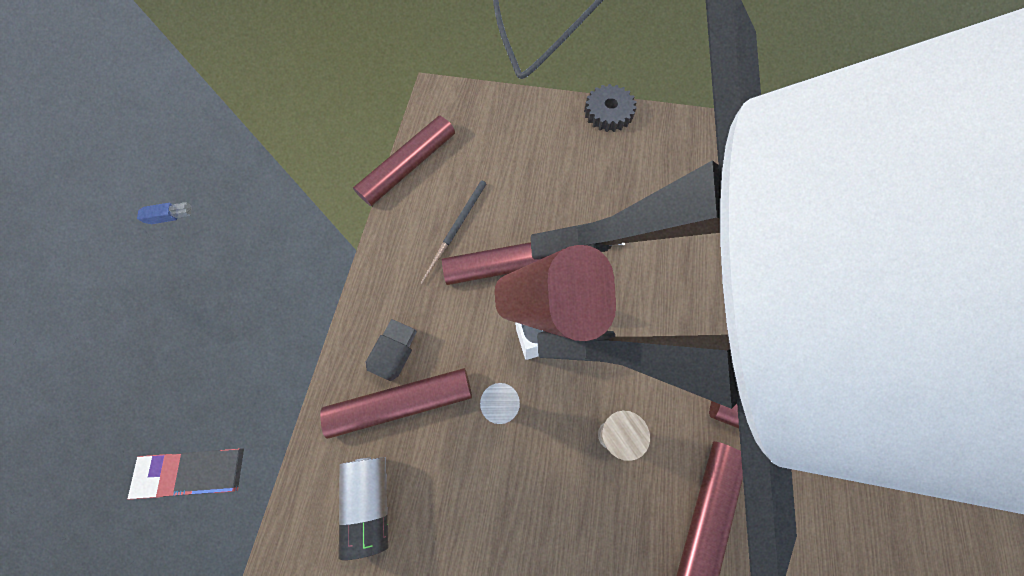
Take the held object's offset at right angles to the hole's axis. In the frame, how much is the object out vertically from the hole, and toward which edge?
7 mm, toward the bottom edge
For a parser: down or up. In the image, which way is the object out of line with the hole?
down
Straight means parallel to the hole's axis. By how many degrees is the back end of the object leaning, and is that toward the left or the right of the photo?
10.5°, toward the right.
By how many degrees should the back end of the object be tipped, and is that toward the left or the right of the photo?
10.5°, toward the left.
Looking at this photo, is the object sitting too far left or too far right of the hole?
It's sitting too far left.
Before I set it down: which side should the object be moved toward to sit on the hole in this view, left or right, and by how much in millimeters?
Right, 16 millimeters
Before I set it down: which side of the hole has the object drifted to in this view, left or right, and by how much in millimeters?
Left, 16 millimeters
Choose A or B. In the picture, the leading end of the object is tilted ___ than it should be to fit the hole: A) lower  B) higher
B
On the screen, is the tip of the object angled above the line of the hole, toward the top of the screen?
Yes
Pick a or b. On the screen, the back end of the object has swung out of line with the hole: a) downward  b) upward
a
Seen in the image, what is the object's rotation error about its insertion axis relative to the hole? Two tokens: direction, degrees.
clockwise 11.2
